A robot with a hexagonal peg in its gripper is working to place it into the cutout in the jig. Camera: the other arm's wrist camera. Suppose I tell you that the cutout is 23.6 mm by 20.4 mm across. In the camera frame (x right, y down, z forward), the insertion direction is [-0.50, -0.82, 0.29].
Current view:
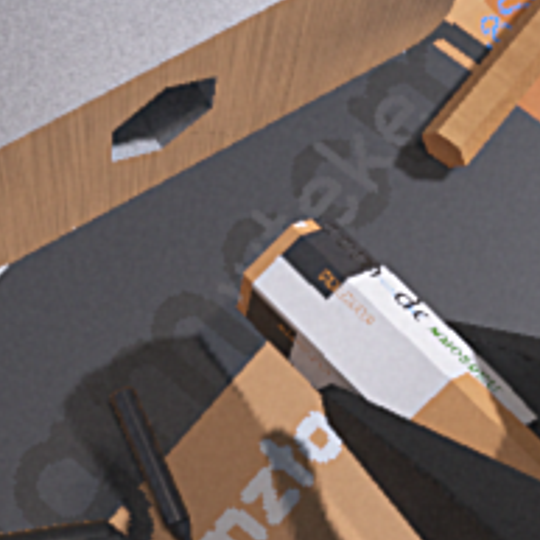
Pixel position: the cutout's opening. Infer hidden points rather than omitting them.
(163, 119)
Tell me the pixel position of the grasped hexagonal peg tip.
(282, 261)
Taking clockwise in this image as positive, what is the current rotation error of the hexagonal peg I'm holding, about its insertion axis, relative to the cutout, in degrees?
+9°
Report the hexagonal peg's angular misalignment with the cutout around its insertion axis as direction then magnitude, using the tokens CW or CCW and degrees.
CW 9
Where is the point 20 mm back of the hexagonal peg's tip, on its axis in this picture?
(368, 347)
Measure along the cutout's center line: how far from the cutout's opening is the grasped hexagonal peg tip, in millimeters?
32.7 mm
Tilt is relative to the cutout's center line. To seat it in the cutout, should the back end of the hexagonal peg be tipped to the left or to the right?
left
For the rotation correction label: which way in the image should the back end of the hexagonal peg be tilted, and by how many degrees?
Left, 11°
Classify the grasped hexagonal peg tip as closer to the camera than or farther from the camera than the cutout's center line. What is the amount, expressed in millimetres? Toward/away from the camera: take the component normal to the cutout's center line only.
1.9 mm closer
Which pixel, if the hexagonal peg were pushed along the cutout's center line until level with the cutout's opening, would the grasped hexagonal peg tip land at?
(178, 104)
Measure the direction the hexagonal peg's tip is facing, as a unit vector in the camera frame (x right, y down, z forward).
[-0.63, -0.68, 0.39]
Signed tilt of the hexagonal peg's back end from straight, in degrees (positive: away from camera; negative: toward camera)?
-5°
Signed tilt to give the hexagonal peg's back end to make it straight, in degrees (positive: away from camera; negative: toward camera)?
+5°
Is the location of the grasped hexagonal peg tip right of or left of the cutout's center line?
right
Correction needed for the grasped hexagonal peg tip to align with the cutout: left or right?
left
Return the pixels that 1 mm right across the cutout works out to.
5.9
